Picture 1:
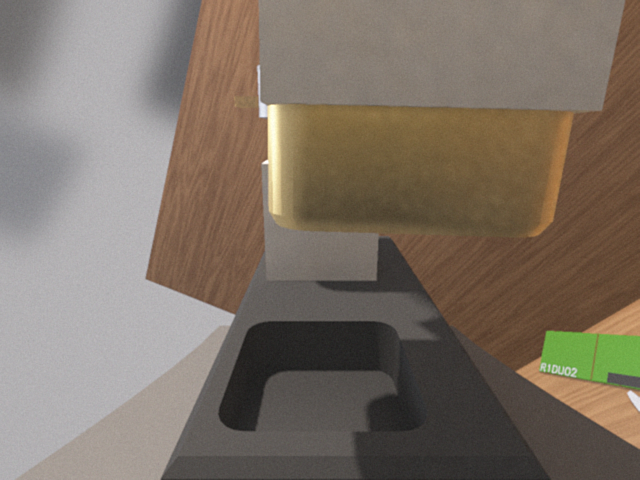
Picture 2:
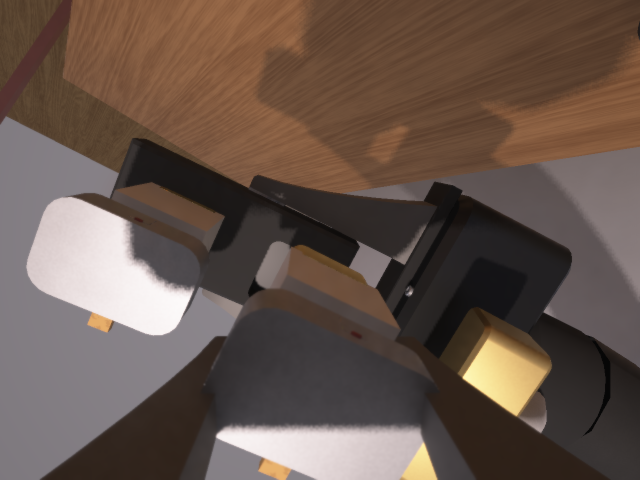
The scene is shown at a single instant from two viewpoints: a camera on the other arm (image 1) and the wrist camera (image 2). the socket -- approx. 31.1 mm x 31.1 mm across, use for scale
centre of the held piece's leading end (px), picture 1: (390, 208)
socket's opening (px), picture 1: (322, 363)
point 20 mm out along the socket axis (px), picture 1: (322, 257)
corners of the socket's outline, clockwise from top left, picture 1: (250, 320), (393, 320), (435, 431), (210, 431)
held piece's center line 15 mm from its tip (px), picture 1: (398, 94)
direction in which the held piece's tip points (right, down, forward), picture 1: [-0.03, 0.96, 0.26]
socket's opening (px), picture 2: (290, 282)
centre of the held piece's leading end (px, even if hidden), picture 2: (313, 294)
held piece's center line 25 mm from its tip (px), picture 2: (315, 321)
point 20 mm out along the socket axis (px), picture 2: (288, 299)
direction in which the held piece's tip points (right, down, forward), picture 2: [-0.04, -0.20, 0.98]
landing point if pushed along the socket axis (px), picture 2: (311, 269)
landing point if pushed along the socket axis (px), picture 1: (380, 385)
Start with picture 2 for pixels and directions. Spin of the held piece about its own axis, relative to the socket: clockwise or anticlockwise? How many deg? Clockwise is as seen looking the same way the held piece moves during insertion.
1.3° clockwise
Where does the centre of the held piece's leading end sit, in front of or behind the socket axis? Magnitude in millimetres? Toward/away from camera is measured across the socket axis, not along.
6.0 mm in front
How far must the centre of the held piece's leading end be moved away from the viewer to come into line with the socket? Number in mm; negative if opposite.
6.0
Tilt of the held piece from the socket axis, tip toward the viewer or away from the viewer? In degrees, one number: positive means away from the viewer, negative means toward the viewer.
1.8
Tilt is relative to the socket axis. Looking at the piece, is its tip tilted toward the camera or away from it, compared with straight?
away
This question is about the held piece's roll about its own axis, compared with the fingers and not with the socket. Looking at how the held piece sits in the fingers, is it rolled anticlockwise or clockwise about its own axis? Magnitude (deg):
26.2° clockwise
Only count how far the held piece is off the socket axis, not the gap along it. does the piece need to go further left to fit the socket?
yes
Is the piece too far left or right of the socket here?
right
